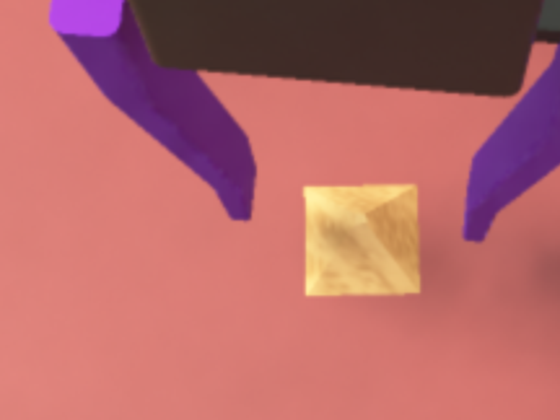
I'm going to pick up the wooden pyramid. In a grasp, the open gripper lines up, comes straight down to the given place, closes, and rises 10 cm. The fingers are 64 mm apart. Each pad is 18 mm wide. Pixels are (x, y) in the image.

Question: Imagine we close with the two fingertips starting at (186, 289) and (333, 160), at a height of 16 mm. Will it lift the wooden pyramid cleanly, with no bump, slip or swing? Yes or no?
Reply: No
